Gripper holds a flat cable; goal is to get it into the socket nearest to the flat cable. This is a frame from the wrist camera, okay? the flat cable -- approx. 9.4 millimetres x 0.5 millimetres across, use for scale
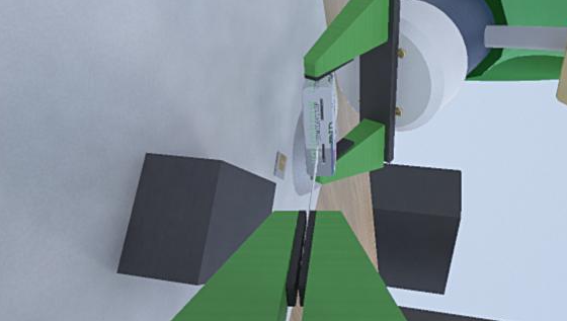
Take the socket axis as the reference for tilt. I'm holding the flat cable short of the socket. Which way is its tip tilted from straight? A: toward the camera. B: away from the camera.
A
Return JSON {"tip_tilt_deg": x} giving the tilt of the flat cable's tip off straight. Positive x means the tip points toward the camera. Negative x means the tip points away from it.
{"tip_tilt_deg": 2}
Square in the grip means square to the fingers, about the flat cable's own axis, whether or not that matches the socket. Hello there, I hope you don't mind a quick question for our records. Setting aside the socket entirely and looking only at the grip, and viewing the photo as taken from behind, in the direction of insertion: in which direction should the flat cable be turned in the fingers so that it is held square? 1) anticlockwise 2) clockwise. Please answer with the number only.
1
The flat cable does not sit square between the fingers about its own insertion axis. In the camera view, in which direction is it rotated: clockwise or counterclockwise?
Clockwise
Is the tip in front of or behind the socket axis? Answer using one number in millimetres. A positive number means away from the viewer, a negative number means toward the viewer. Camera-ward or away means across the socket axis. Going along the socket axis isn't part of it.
3.2
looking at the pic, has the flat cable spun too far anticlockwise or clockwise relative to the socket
clockwise
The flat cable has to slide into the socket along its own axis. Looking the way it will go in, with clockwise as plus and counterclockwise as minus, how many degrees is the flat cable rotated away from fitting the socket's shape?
+6°
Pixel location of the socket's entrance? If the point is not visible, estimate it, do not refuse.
(321, 109)
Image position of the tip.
(317, 149)
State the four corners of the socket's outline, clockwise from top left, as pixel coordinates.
(319, 99), (322, 99), (323, 120), (320, 120)
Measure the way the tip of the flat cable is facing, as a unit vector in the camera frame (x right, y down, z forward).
[0.03, -0.49, 0.87]
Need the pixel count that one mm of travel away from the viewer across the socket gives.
2.1
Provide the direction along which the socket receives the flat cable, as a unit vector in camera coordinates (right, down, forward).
[0.03, -0.46, 0.89]
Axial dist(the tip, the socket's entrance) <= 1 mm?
no
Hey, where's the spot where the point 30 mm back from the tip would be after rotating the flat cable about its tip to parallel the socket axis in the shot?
(310, 202)
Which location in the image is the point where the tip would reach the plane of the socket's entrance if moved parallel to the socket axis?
(322, 116)
